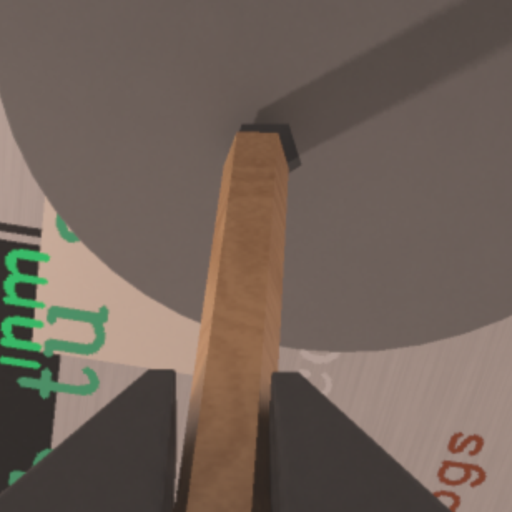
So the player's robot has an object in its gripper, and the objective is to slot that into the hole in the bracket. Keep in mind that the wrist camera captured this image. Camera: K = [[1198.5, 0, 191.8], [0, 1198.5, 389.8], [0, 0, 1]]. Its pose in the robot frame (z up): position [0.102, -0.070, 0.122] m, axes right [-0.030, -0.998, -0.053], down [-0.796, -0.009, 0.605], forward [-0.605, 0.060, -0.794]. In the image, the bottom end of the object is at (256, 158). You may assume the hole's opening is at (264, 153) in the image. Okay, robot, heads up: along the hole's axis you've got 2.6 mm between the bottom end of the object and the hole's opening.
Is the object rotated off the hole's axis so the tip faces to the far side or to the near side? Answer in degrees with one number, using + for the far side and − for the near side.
0.0
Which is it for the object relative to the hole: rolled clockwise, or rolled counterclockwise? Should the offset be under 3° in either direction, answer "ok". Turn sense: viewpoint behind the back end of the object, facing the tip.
ok
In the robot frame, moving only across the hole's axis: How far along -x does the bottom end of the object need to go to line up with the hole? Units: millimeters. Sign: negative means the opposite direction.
1
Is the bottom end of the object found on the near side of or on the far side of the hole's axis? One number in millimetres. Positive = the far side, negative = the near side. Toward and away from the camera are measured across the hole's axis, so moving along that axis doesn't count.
-1
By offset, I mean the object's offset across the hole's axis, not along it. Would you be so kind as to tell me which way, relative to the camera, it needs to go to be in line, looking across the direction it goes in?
Away from the camera
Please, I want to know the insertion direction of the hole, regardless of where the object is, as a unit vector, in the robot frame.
[0.00, 0.00, -1.00]
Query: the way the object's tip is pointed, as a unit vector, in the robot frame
[0.00, -0.03, -1.00]
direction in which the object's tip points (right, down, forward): [0.09, -0.60, 0.79]
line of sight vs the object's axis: 26.4°
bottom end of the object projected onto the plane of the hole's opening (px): (256, 147)
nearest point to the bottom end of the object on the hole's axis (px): (264, 164)
